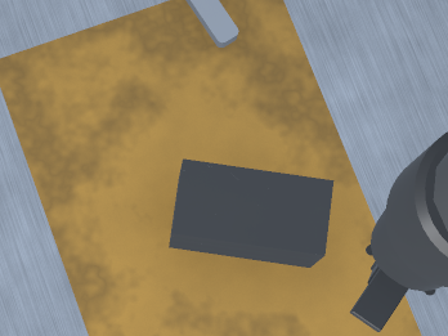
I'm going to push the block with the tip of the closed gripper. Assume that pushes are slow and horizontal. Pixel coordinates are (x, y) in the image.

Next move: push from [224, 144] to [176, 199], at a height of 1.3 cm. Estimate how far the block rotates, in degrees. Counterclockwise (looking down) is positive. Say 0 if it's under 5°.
31
